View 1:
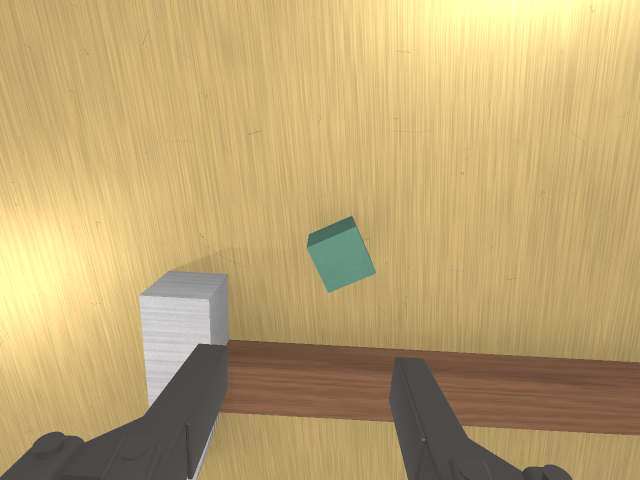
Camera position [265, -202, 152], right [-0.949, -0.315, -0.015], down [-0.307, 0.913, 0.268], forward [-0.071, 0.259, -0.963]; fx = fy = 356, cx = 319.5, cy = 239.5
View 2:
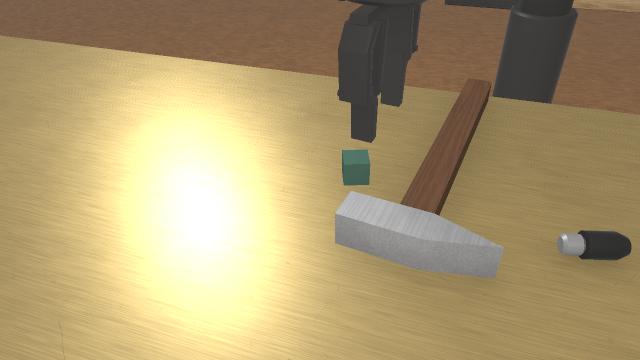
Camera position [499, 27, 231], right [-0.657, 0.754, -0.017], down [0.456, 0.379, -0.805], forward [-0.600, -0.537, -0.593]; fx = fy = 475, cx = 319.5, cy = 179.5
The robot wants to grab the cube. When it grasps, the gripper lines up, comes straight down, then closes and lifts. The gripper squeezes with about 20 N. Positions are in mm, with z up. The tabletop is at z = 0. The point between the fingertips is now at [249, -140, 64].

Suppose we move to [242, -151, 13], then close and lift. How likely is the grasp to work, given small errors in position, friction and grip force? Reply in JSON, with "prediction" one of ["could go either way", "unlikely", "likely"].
{"prediction": "could go either way"}

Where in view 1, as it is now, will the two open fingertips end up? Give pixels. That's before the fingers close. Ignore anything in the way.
[283, 275] and [395, 283]

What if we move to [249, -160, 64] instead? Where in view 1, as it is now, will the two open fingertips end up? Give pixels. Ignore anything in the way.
[245, 309] and [417, 320]

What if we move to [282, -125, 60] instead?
[110, 370] and [266, 380]

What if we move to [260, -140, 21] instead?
[227, 293] and [344, 301]

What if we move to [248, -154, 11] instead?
[271, 262] and [383, 270]

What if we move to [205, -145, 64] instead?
[376, 396] and [536, 407]

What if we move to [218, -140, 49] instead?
[328, 366] and [469, 376]

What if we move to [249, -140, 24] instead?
[254, 305] and [373, 313]

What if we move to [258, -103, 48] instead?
[186, 418] and [318, 427]
